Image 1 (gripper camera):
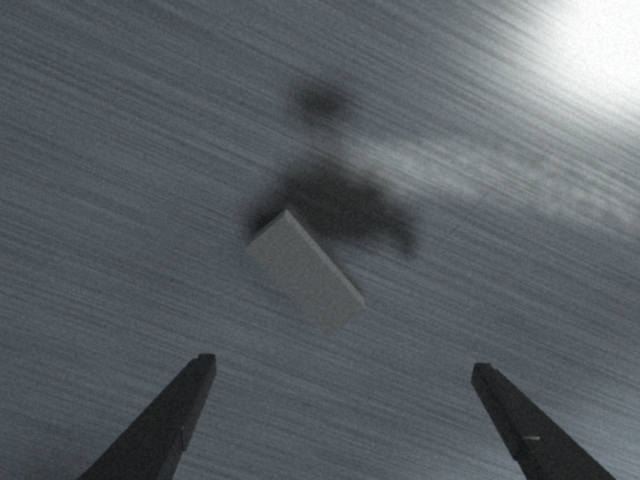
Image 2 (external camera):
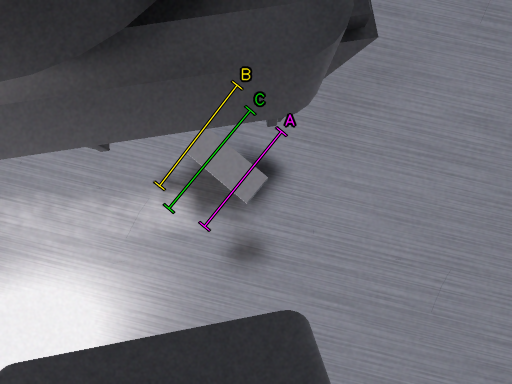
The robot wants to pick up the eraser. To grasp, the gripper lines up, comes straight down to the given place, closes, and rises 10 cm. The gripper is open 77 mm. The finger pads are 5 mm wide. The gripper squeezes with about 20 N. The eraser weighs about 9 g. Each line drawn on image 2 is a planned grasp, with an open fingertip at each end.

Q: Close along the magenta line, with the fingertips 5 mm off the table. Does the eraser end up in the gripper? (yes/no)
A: yes
